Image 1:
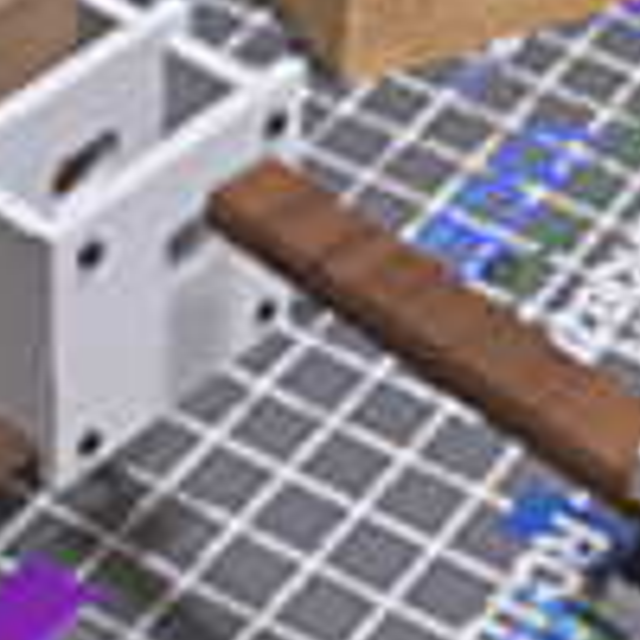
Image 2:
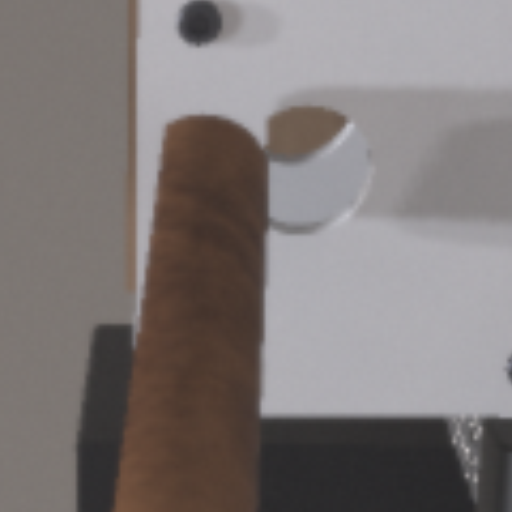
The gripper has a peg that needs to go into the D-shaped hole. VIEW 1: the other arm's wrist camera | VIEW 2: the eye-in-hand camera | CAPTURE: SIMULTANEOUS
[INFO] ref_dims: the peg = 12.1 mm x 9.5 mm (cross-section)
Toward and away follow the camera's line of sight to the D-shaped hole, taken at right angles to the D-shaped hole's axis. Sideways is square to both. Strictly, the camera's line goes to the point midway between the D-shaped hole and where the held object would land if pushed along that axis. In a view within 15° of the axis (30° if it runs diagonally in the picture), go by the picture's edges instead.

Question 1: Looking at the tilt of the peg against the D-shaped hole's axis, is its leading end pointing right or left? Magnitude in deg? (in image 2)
3 degrees right

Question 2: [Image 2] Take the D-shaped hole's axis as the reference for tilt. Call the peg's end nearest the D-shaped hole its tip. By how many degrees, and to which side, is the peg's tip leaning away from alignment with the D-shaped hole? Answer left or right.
3 degrees, right

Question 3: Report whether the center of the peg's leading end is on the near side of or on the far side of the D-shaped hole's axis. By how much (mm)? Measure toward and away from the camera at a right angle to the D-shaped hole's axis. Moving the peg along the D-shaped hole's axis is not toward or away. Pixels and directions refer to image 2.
2.5 mm to the near side

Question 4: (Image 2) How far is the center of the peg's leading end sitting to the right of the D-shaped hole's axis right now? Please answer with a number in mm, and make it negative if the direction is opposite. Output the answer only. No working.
-9.2

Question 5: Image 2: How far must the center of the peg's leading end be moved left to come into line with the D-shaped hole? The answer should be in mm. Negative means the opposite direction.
-9.2

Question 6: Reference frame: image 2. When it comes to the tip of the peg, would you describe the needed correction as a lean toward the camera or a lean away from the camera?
Away

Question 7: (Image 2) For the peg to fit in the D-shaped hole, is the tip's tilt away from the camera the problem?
No
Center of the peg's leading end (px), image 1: (237, 190)
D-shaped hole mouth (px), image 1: (196, 235)
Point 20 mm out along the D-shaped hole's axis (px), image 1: (318, 310)
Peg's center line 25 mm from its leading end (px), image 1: (382, 288)
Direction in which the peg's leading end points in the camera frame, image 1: [-0.59, -0.37, 0.72]
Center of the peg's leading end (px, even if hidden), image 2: (202, 174)
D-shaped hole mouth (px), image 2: (304, 171)
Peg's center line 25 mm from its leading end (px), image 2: (189, 311)
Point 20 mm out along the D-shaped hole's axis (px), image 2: (314, 253)
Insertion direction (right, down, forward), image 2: [0.09, -0.54, 0.83]
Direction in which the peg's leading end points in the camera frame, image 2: [0.13, -0.63, 0.77]
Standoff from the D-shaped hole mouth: 5.0 mm
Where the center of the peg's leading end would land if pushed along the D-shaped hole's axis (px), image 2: (202, 155)
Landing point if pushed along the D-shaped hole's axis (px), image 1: (207, 172)

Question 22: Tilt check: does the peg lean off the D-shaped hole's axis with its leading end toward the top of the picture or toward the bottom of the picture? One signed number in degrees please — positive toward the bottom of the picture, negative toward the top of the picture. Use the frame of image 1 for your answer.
-3

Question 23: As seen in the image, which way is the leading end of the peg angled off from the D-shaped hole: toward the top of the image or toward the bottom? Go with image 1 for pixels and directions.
top
